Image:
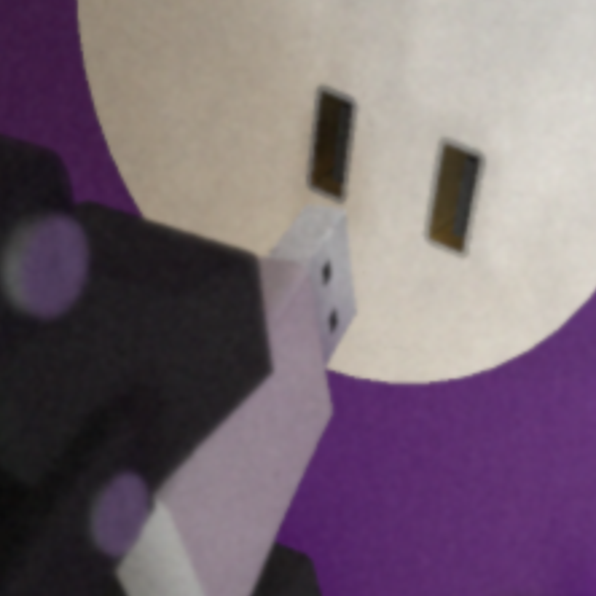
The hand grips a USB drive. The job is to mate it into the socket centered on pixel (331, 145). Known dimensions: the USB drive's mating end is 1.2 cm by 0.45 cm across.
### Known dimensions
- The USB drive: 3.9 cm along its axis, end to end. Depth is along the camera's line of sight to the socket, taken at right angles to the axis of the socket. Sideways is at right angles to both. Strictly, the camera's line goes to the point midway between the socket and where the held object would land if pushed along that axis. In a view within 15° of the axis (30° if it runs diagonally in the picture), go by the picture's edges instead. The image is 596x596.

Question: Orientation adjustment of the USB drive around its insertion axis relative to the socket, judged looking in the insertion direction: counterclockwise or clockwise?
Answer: clockwise
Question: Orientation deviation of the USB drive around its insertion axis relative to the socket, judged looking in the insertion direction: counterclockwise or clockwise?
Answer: counterclockwise
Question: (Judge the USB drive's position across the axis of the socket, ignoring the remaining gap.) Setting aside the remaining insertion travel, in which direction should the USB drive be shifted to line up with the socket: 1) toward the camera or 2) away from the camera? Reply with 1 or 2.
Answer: 2
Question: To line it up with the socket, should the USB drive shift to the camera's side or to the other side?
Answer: the other side
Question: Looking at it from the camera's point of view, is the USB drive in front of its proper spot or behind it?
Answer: front
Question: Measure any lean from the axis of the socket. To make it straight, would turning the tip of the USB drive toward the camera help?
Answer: Yes
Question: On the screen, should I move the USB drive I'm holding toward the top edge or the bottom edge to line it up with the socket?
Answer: top
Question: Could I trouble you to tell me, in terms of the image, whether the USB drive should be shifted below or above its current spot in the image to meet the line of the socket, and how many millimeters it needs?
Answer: Above, 9.9 mm
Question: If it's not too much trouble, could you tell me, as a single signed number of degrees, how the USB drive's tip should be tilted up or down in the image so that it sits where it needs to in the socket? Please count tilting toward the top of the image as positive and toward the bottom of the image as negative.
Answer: -10.3°
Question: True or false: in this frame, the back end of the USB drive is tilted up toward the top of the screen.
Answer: False
